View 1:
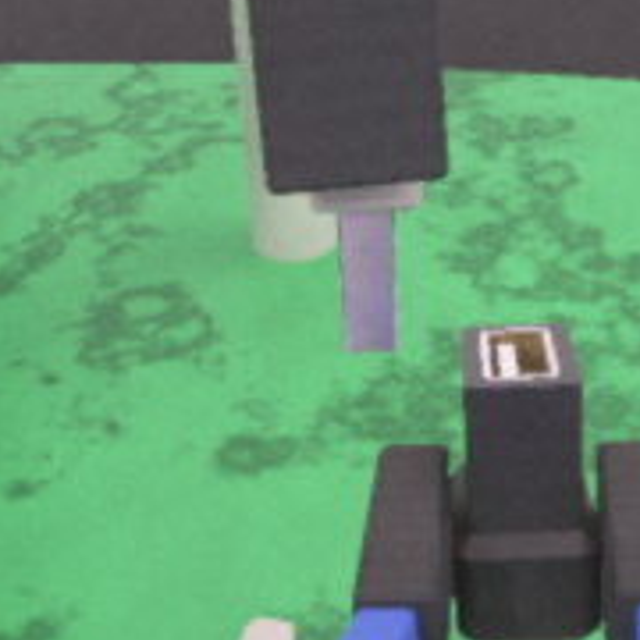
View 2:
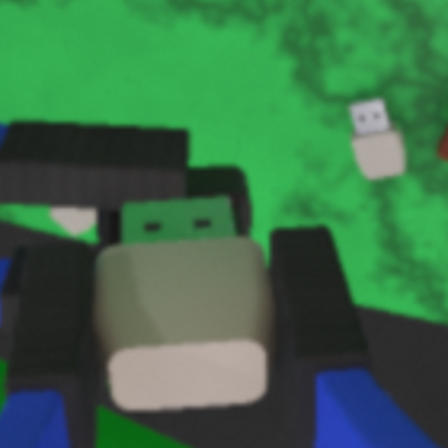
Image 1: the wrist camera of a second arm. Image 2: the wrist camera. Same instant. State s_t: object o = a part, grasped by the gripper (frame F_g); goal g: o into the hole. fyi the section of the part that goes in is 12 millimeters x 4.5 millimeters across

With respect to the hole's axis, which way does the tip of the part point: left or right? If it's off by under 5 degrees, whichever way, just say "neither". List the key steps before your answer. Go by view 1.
Tip at (372, 332)
10 mm back along its center line: (367, 217)
If it were straight, that would be at (364, 217)
The difference has a component of 3.0 px right
At about 11.99 px/mm, that's 3.0 / 11.99 = 0.3 mm
Its rear end leans asin(0.3 / 10) = 2° that way, so its tip points left
Final answer: neither

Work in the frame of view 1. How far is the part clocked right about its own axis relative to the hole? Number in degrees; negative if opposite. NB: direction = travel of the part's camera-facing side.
3
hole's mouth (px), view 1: (518, 352)
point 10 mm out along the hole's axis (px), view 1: (514, 239)
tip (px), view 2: (176, 216)
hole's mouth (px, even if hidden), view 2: (178, 297)
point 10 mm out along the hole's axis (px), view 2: (180, 345)
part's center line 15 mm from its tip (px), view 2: (182, 291)
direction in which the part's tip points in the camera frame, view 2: [-0.03, -0.51, 0.86]
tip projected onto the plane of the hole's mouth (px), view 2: (176, 206)
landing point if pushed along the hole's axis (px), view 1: (373, 359)

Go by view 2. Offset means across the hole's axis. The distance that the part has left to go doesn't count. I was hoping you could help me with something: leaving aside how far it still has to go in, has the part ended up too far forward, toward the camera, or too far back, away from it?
forward

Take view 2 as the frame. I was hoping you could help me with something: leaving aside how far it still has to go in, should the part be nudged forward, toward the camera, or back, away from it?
back
